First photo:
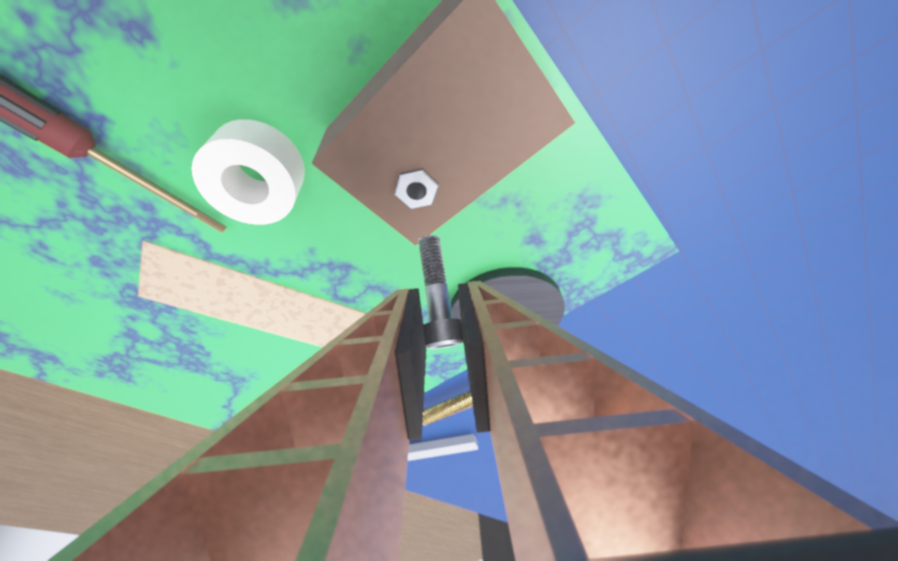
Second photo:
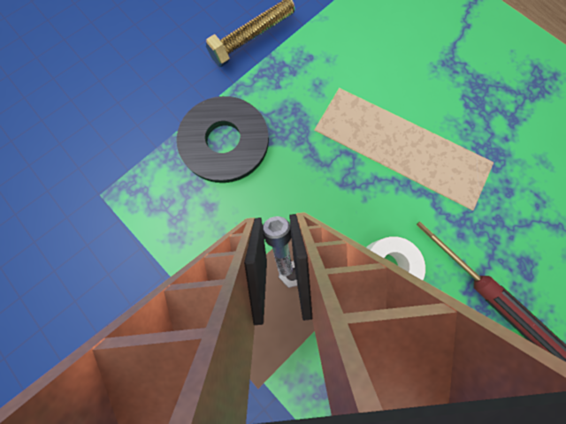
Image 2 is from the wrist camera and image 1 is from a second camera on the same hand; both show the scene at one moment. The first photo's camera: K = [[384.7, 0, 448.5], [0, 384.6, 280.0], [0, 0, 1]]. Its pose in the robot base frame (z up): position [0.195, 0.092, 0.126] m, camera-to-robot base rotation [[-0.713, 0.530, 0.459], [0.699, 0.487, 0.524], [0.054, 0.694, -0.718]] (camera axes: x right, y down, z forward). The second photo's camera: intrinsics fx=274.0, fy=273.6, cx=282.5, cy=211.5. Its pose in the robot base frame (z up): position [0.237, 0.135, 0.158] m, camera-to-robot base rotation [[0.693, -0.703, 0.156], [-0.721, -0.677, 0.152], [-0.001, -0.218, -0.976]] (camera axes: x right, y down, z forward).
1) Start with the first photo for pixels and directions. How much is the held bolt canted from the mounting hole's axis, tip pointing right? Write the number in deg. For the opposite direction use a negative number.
-7
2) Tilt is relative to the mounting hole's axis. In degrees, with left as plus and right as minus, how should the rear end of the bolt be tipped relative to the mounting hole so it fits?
+7°
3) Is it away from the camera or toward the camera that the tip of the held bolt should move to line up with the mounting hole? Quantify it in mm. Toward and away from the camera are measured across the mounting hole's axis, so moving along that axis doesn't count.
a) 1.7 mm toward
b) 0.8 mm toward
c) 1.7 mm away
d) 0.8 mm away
a
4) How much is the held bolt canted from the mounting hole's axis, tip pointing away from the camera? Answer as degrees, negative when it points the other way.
-30
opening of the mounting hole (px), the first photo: (416, 191)
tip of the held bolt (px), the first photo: (428, 239)
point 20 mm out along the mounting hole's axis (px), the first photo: (416, 232)
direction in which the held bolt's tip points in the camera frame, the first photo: [-0.15, -0.95, 0.27]
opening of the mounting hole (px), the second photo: (292, 274)
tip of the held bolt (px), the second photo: (285, 269)
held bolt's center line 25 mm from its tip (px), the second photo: (276, 231)
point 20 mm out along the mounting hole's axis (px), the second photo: (293, 274)
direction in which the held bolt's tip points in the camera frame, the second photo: [0.12, 0.67, 0.73]
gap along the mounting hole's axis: 20.7 mm
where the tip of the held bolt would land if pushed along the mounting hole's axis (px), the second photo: (285, 270)
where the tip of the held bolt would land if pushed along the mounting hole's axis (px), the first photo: (427, 196)
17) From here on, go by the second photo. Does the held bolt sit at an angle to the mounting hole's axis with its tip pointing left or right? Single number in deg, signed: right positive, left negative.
7
